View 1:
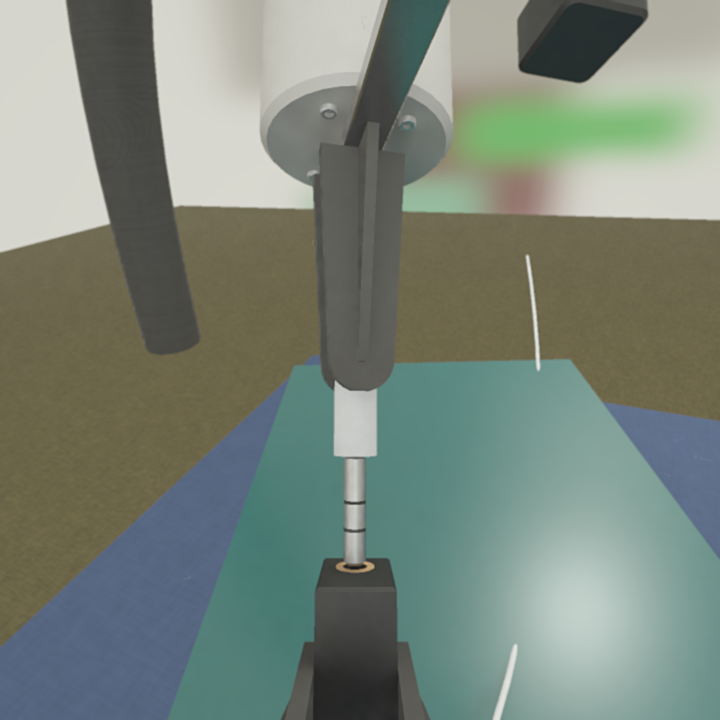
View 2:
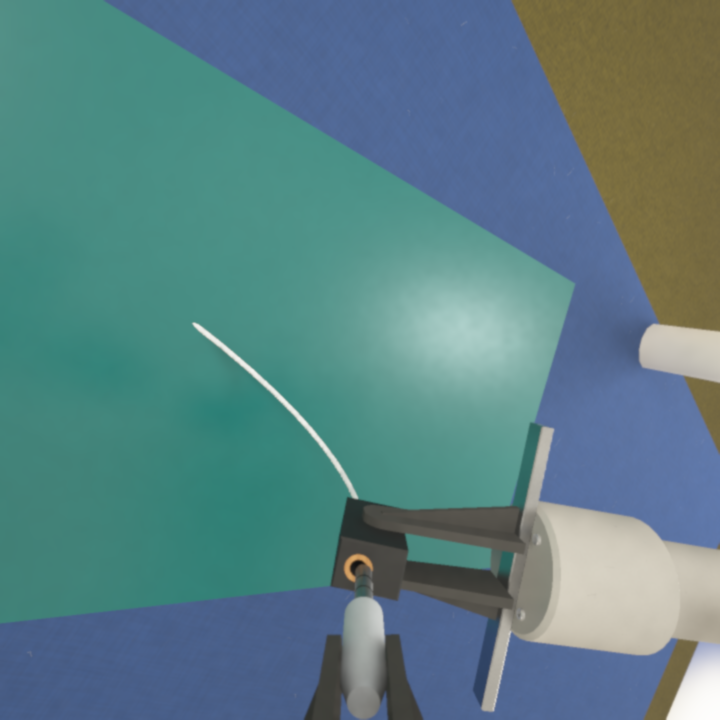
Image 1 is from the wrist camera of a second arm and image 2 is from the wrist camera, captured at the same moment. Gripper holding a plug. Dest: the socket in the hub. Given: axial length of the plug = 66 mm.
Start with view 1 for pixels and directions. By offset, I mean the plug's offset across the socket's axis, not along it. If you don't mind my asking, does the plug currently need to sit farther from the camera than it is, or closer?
farther
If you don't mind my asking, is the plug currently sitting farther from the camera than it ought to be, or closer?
closer
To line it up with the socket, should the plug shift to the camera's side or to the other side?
the other side
